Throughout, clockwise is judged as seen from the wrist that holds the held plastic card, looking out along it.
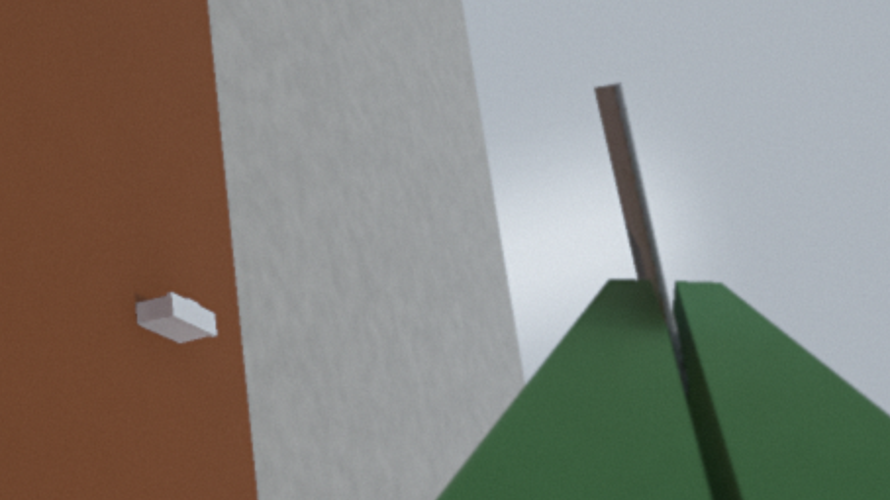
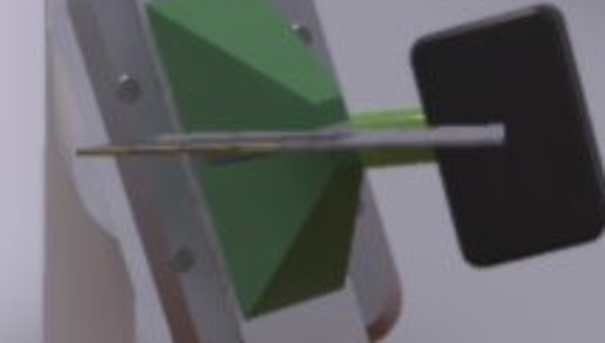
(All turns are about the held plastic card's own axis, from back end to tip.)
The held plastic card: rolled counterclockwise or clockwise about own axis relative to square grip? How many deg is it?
Counterclockwise, 15°
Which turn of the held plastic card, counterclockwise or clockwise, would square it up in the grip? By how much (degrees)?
Clockwise, 15°
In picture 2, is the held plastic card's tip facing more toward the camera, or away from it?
Toward
